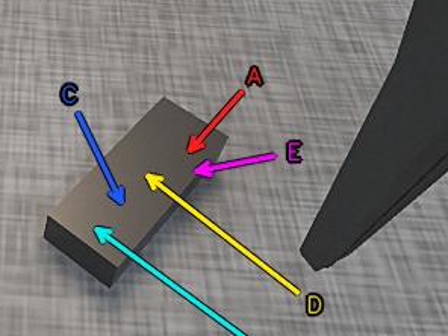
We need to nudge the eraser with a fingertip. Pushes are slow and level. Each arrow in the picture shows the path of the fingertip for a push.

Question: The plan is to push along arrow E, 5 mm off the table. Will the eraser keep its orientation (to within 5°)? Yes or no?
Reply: No
